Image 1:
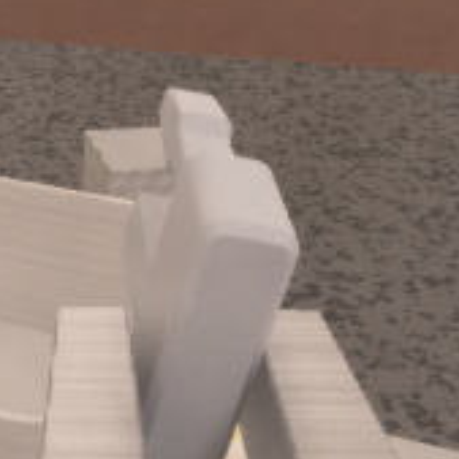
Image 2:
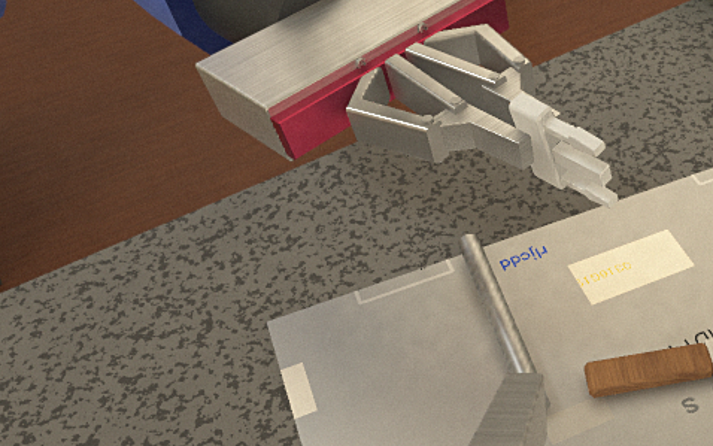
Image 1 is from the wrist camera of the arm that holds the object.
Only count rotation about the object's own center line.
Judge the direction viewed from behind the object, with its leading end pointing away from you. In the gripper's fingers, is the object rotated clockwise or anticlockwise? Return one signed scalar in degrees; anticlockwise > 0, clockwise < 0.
-12
